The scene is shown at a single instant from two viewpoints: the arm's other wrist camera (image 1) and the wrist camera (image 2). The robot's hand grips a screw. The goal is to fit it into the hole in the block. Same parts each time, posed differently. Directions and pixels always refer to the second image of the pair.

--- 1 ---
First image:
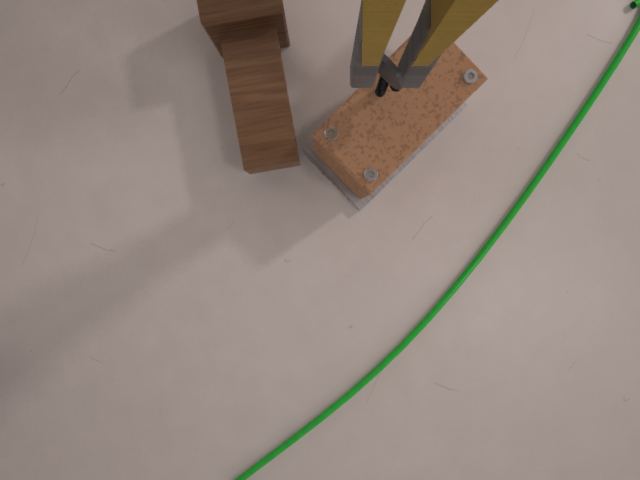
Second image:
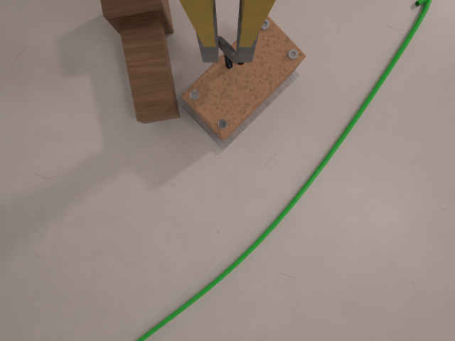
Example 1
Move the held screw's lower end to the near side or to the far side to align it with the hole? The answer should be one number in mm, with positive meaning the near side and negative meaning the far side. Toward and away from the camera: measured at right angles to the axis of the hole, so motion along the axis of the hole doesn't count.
-3.3

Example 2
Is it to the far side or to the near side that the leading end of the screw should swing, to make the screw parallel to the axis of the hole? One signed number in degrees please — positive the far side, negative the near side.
0
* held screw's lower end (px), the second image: (229, 65)
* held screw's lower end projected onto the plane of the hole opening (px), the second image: (229, 65)

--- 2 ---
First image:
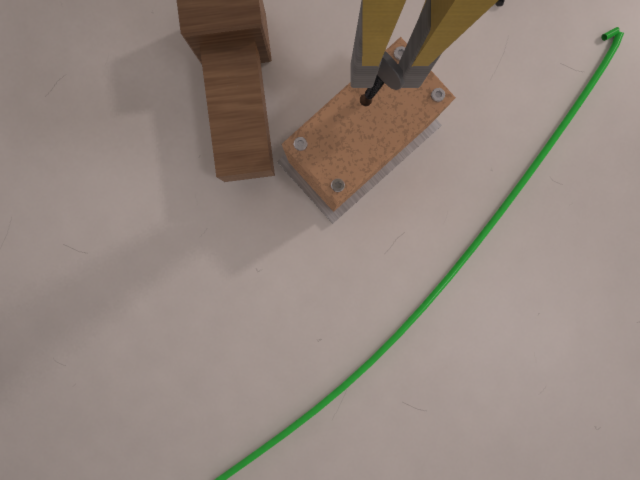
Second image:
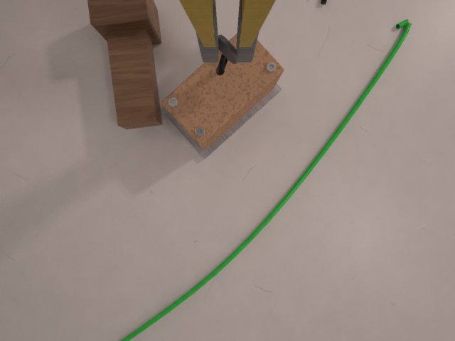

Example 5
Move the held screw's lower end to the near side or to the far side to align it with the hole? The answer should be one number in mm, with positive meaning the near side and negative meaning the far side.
0.6

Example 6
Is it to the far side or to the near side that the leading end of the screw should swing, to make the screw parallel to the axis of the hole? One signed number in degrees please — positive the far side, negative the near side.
-1
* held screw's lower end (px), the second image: (221, 67)
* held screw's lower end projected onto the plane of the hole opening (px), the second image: (221, 69)
